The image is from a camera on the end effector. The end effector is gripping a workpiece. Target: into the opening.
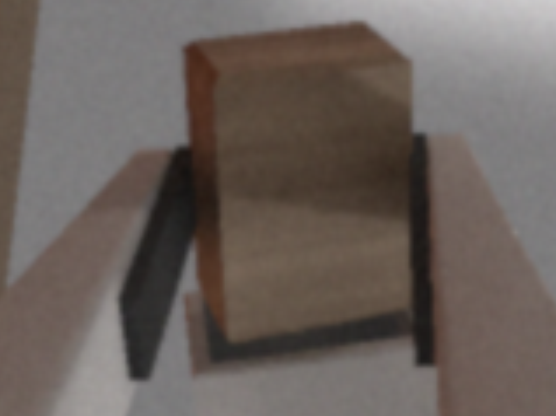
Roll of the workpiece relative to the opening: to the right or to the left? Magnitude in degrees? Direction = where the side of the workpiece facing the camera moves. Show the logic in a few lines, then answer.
Across its leading end, its midline runs from (221,317) to (383,288)
Matched to the opening, that would run from (218,310) to (387,295)
So it's rolled about 10° to the right
Answer: right, 10°
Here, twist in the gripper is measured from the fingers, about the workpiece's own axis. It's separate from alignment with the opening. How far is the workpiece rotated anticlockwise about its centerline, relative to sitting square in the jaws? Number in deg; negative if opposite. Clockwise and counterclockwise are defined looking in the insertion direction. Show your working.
Across its leading end, its midline runs from (221,317) to (383,288)
Square in the fingers, that would run from (218,303) to (388,302)
So it's rolled about 21° anticlockwise
Answer: 21
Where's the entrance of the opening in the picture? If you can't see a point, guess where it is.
(306,315)
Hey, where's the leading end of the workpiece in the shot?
(303,302)
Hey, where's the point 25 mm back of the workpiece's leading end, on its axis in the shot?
(296,63)
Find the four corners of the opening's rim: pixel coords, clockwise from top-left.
(201,296), (393,271), (417,335), (209,364)
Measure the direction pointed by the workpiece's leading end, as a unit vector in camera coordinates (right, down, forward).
[0.00, 0.93, 0.36]
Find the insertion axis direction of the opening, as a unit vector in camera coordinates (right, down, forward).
[0.04, 0.92, 0.38]
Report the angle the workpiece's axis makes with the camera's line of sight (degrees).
62°
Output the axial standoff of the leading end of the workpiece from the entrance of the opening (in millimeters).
1.3 mm
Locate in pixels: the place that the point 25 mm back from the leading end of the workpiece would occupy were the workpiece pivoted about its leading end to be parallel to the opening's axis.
(283,65)
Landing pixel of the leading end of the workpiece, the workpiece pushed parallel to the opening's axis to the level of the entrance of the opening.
(304,314)
